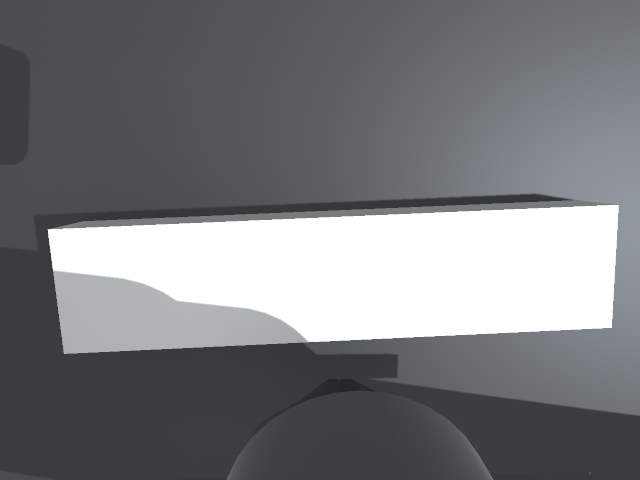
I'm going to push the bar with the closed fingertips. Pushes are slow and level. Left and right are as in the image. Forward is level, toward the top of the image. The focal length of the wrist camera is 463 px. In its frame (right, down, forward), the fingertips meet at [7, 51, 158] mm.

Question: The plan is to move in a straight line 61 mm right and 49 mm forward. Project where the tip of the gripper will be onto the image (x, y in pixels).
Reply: [526, 245]

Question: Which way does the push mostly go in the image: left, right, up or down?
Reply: right

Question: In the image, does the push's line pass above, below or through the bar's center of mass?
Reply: Below it

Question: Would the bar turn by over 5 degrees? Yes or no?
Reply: Yes
